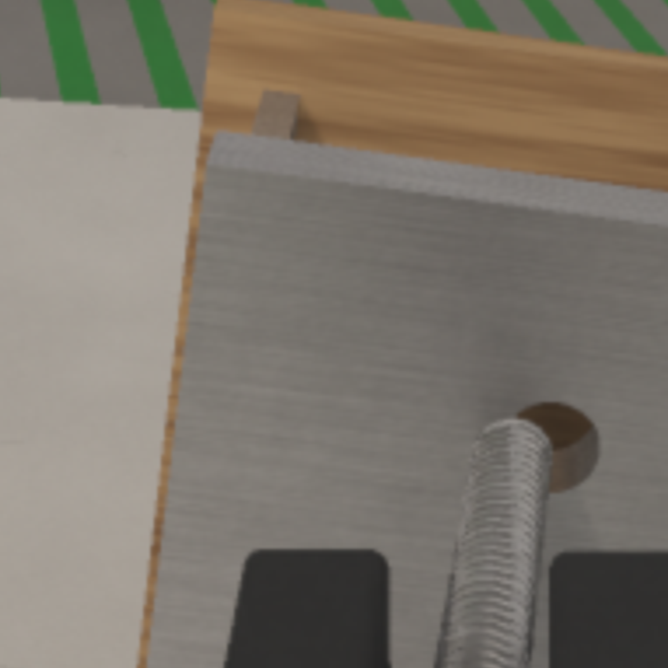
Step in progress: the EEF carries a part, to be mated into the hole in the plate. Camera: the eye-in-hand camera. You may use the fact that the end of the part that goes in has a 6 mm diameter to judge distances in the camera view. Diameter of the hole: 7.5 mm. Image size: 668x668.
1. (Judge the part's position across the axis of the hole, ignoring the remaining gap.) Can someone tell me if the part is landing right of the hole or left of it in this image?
It's landing left of it.
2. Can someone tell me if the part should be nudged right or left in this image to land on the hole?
It should be nudged right.
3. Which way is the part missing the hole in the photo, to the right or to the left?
It's missing it to the left.
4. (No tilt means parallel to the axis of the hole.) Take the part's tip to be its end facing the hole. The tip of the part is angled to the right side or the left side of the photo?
It is angled to the right side.
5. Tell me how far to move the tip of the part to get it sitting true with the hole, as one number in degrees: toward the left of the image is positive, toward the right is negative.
4°
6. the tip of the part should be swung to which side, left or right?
left
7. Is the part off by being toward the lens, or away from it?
Toward the lens, 1.1 mm.
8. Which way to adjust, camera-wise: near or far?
Far.
